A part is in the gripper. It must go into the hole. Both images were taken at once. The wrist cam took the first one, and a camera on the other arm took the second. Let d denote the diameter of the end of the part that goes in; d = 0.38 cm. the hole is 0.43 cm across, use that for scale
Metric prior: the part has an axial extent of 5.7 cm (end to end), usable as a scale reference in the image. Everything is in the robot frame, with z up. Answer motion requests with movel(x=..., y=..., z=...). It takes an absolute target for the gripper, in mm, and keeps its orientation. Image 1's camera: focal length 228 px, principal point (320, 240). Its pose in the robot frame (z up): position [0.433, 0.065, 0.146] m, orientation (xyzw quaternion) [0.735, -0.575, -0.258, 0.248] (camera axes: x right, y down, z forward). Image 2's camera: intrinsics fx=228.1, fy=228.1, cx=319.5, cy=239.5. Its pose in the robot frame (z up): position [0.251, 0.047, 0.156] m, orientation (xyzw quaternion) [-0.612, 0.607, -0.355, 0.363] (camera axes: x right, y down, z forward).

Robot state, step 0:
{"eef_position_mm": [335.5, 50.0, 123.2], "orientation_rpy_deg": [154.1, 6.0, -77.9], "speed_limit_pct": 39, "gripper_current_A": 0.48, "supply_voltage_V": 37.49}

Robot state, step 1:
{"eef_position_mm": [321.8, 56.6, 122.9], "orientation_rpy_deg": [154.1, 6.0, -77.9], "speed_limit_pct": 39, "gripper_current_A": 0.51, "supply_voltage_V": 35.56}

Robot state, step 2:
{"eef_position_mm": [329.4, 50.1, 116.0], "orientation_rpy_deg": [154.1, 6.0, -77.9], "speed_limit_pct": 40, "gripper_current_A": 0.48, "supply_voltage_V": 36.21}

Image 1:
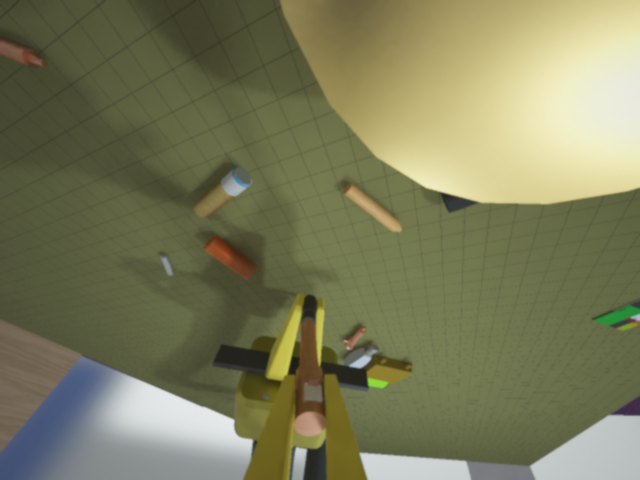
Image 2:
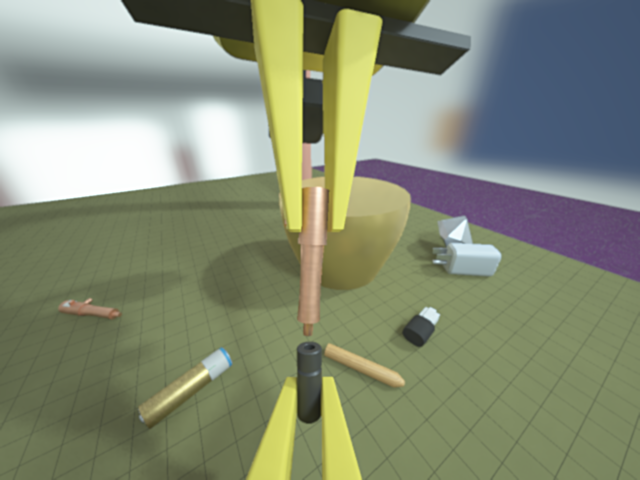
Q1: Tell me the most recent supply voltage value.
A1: 36.21 V
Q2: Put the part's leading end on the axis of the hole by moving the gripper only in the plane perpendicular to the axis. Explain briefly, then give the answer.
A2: Now at [329.4, 50.1, 116.0]
Move by [-3.4, -0.8, 1.7]
x: 329.4 - 3.4 = 326.0
y: 50.1 - 0.8 = 49.3
z: 116.0 + 1.7 = 117.7
So: movel(x=326.0, y=49.3, z=117.7)
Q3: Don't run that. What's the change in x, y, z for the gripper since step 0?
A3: [-6.1, 0.1, -7.2]
